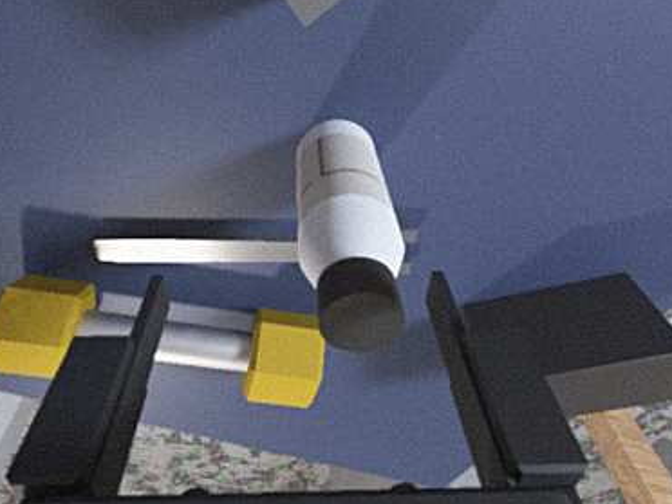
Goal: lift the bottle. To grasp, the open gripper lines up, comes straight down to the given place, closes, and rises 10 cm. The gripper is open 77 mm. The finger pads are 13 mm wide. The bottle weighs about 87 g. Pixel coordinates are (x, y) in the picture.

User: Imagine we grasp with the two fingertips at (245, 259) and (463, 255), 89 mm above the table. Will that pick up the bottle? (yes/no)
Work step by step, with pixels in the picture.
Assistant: Way in: clear.
The fingers overlap it by 23 mm from their tips.
Width at the pads: 30 mm
Once gripped, the pads press on it about 25° from head-on.
Weight: about 87 g
Center of mass: (344, 211), 8 mm horizontally from the middle of where it's gripped
The pads can hold that.
Answer: yes
